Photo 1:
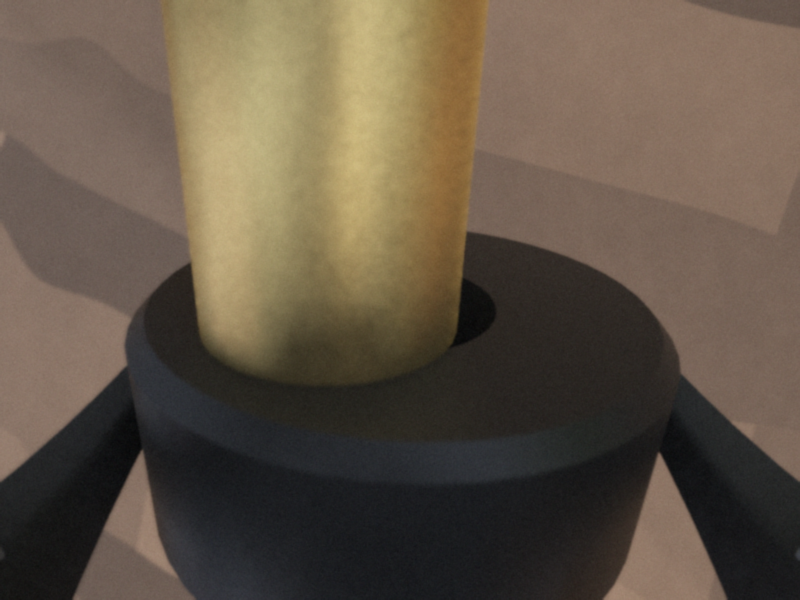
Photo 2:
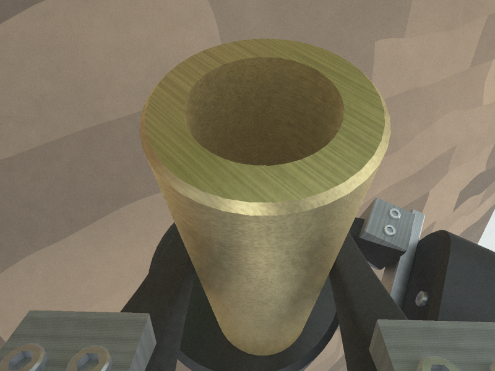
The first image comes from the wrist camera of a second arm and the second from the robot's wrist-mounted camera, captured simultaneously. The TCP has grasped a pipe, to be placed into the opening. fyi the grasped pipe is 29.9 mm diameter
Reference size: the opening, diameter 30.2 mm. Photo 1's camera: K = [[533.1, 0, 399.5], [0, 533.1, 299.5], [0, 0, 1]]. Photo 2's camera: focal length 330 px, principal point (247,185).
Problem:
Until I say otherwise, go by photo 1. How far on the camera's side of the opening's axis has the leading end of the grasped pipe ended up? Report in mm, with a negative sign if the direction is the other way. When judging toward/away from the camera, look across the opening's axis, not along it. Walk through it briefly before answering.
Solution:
Photo 1: tip at (331,317), opening at (380,299)
Photo 2: tip at (261,305), opening at (251,281)
Let g be the gap along the axis, d the offset away from photo 1's camera, and s the offset to the right in photo 1
s ≈ -6.1 mm
In photo 1 it looks -2.4 mm out along the axis: 0.92 g + 0.4 d + 0.02 s = -2.4
In photo 2 it looks 2.8 mm across the axis (right is positive): -0.9 d + 0.44 s = 2.8
Solving: g = 0.2 mm, d = -6.1 mm
So: 6.1
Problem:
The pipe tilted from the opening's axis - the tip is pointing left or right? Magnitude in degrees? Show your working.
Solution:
Tip at (331,317)
30 mm back along its center line: (330,39)
If it were straight, that would be at (330,39)
The difference has a component of 0.0 px left
At about 10.35 px/mm, that's 0.0 / 10.35 = 0.0 mm
Its back end leans asin(0.0 / 30) = 0° that way
So: 0°
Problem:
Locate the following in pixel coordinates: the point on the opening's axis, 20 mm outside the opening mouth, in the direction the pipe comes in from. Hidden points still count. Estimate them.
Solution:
(385,141)
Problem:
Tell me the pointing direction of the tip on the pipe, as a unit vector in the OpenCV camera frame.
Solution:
[-0.05, 0.92, 0.40]
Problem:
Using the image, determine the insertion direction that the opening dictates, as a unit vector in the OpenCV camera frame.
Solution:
[-0.05, 0.92, 0.40]
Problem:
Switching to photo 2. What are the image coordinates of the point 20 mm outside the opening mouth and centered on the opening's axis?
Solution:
(249,258)
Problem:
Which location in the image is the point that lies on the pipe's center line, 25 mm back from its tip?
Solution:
(261,278)
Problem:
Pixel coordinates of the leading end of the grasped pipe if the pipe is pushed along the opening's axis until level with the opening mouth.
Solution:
(261,305)
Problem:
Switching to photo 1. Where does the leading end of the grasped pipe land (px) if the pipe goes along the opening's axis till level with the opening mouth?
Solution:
(331,318)
